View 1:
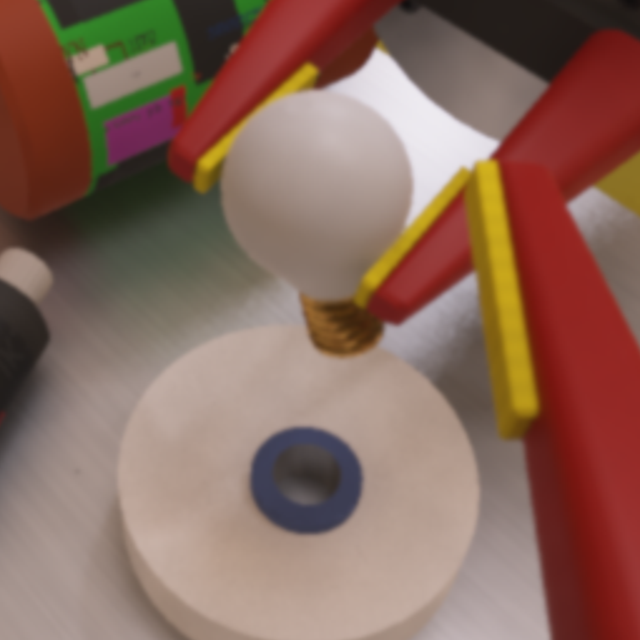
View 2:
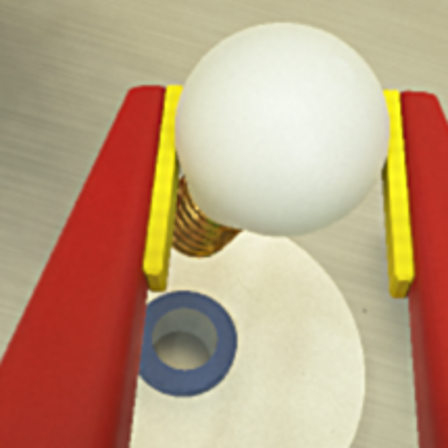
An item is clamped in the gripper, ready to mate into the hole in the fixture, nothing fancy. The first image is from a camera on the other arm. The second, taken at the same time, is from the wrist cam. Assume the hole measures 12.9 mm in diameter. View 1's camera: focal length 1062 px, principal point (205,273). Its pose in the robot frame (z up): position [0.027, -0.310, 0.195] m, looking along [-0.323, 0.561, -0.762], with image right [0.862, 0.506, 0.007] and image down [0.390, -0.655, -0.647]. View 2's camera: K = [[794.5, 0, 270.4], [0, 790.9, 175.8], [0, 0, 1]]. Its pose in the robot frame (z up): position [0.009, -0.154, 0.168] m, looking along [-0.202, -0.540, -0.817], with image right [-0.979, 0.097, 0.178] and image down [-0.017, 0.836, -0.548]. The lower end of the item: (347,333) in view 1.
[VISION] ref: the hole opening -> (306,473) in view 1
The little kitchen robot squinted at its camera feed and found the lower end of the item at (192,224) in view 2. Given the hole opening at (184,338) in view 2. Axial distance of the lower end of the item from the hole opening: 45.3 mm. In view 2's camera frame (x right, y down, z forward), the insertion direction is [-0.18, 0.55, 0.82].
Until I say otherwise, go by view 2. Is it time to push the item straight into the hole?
Not yet. Tilt the item's tail end 18.4° left, pivoting on its leading end. Move the item 2.9 mm right and 0.7 mm away from the camera. Then slide it straight in.
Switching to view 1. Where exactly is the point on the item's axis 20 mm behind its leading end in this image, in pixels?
(325,230)
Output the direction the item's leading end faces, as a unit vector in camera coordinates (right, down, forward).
[0.23, 0.77, 0.59]
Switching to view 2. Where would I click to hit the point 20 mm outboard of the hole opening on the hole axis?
(195,295)
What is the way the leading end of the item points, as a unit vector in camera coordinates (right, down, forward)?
[-0.48, 0.47, 0.74]
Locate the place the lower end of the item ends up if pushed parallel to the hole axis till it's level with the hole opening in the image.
(169,338)
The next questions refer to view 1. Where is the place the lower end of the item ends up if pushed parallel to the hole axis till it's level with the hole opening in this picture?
(321,480)
